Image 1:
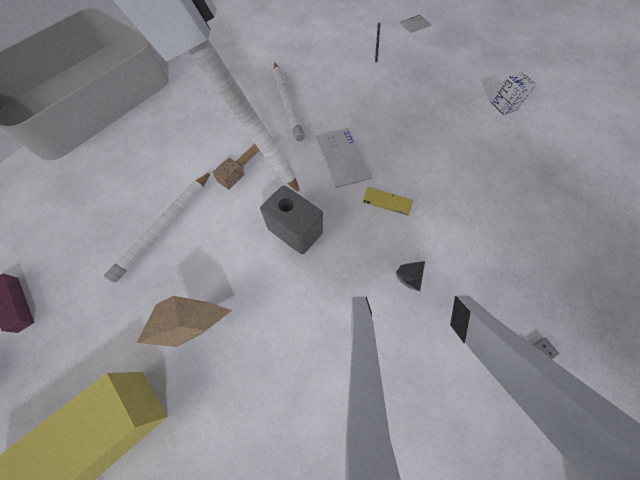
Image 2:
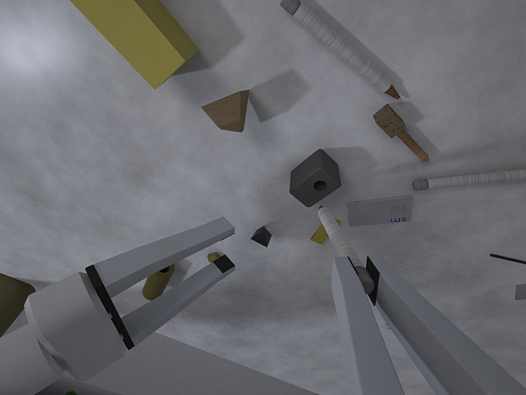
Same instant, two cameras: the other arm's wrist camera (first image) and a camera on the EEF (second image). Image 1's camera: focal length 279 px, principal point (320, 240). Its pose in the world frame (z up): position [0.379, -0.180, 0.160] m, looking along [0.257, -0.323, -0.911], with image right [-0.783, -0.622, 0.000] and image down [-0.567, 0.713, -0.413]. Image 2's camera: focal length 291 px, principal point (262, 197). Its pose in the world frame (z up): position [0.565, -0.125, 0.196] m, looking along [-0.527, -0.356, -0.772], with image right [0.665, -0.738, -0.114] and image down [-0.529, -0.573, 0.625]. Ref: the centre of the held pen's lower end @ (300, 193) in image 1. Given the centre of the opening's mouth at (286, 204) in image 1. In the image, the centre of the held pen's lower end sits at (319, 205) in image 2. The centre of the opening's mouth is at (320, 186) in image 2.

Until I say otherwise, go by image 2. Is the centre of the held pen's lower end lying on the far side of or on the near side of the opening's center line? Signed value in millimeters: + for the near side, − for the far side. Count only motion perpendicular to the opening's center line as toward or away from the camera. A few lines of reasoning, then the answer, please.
Image 2: leading end at (319, 205), opening at (320, 186)
Image 1: leading end at (300, 193), opening at (286, 204)
Let g be the gap along the axis, d the offset away from image 2's camera, and s the offset to the right in image 2
s ≈ -1.7 mm
In image 2 it looks 16.9 mm out along the axis: 0.6 g + 0.8 d = 16.9
In image 1 it looks 11.4 mm across the axis (right is positive): 1.0 d = 11.4
Solving: g = 13.0 mm, d = 11.4 mm
Final answer: -11.4
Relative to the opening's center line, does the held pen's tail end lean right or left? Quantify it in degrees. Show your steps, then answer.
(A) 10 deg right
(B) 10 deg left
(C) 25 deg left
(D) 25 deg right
Leading end at (319, 205)
50 mm back along its center line: (332, 228)
If it were straight, that would be at (321, 248)
The difference has a component of 11.8 px right
At about 1.38 px/mm, that's 11.8 / 1.38 = 8.6 mm
Its tail end leans asin(8.6 / 50) = 10° that way, so its leading end points left
Final answer: A
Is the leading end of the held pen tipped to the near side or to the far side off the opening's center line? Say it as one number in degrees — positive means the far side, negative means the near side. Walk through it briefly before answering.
Leading end at (319, 205)
50 mm back along its center line: (332, 228)
If it were straight, that would be at (321, 248)
The difference has a component of 15.3 px to the near side
At about 0.94 px/mm, that's 15.3 / 0.94 = 16.3 mm
Its tail end leans asin(16.3 / 50) = 19° that way, so its leading end points to the far side
Final answer: 19
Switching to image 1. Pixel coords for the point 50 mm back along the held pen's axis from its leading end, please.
(263, 139)
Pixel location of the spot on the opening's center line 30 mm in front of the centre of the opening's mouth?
(280, 180)
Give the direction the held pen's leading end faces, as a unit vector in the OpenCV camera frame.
[0.36, 0.47, 0.81]
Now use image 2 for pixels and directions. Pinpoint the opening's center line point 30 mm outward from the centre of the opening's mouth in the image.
(321, 208)
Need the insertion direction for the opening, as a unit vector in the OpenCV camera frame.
[0.11, -0.63, 0.77]
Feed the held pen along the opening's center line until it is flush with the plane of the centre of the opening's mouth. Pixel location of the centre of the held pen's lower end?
(319, 196)
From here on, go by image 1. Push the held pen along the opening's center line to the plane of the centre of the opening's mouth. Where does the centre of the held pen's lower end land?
(301, 203)
